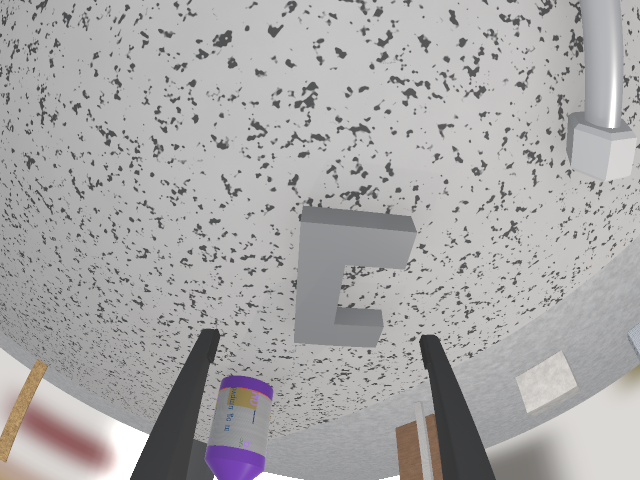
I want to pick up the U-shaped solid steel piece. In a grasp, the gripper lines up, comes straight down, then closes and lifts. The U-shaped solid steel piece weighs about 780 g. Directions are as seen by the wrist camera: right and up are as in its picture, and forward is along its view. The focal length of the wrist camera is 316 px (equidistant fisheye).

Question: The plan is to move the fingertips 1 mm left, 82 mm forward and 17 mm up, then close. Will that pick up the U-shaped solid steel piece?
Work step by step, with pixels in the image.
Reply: Open fingertips: [253, 275] and [383, 279]
Their height above the table: 8 mm
Way in: clear.
The fingers overlap it by 10 mm from their tips.
Width at the pads: 29 mm
Once gripped, the pads press on it about 5° from head-on.
Weight: about 780 g
Center of mass: [337, 288], 16 mm horizontally from the middle of where it's gripped
The pads can hold that.
Answer: Yes

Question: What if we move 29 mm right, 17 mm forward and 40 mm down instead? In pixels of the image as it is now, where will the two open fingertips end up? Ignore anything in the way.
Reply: [289, 396] and [454, 392]

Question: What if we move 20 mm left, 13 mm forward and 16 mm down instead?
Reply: [193, 352] and [371, 362]
